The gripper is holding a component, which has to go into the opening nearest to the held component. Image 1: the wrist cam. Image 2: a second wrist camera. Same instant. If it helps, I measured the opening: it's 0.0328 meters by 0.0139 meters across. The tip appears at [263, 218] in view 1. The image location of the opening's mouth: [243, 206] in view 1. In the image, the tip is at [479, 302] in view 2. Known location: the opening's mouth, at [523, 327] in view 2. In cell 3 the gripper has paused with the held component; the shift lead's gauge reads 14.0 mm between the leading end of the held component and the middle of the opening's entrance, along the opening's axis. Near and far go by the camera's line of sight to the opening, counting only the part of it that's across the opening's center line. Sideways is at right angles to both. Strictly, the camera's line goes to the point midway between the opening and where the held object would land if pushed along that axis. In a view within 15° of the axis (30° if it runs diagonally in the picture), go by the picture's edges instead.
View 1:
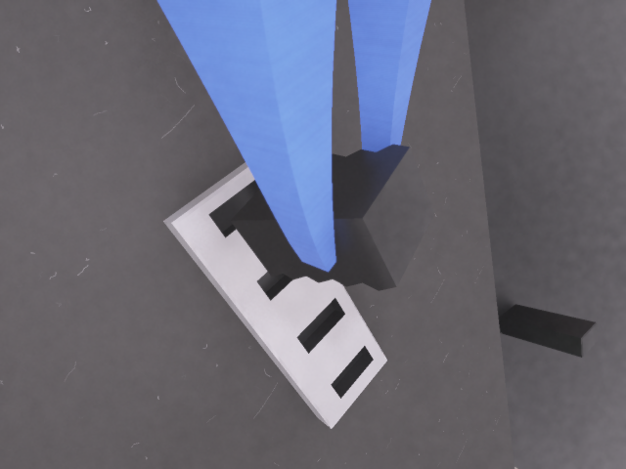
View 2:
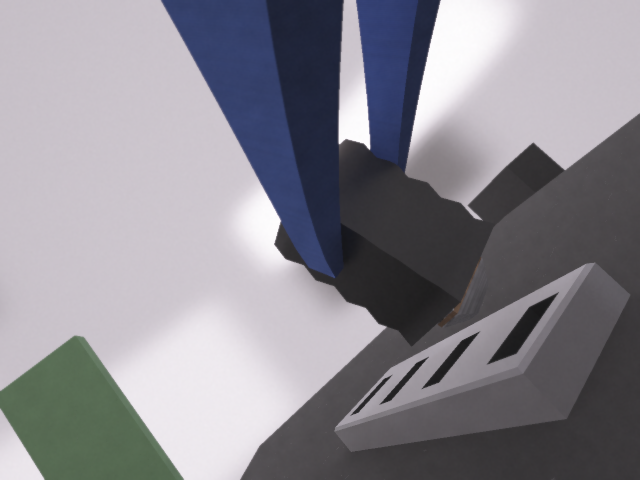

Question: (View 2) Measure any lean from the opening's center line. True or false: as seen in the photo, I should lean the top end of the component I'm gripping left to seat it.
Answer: False
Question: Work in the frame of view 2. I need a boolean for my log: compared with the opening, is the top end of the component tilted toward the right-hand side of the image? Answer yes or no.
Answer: no
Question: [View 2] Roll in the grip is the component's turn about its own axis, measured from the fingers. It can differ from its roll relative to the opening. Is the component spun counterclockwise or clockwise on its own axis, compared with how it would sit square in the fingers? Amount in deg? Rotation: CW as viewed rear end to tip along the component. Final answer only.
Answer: 4 degrees counterclockwise
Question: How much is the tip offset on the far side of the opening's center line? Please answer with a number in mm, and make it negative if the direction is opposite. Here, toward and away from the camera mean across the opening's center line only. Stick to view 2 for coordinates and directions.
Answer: 4.9
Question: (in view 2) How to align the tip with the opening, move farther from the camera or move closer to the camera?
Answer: closer
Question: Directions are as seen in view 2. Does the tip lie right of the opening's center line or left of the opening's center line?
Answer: left
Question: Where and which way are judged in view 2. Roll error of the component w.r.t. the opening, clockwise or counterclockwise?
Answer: counterclockwise
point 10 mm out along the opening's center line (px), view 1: [252, 206]
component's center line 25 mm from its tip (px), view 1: [302, 218]
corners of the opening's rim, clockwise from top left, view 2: [529, 306], [559, 291], [516, 353], [486, 365]
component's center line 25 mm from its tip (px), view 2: [418, 262]
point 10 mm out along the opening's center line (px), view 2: [500, 304]
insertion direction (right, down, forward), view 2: [0.66, 0.73, -0.20]
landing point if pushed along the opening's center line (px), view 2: [509, 333]
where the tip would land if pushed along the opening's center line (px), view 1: [250, 217]
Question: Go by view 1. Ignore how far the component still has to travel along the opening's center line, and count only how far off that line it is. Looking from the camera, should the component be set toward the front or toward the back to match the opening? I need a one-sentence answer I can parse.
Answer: It should be set toward the front.
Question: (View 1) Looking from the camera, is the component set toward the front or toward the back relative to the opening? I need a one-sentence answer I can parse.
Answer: It is set toward the back.
